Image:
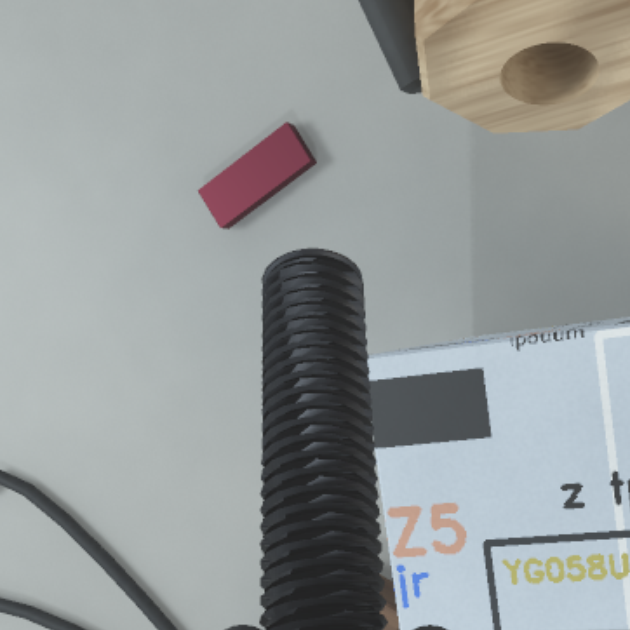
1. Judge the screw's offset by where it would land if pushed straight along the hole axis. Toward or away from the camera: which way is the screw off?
Away from the camera
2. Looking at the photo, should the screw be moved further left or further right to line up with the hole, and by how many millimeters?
Further right, 29.2 mm
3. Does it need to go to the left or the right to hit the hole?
right
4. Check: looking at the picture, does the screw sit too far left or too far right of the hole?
Too far left
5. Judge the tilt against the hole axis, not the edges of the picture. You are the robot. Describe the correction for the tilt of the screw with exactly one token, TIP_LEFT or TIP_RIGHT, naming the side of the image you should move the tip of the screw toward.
TIP_RIGHT
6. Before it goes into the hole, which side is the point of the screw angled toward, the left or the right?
It's angled toward the left.
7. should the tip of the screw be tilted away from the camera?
no
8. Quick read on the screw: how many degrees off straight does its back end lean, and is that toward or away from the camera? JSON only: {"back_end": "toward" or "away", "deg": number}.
{"back_end": "toward", "deg": 15}
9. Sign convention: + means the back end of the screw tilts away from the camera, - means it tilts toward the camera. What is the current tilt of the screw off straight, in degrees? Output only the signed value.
-15
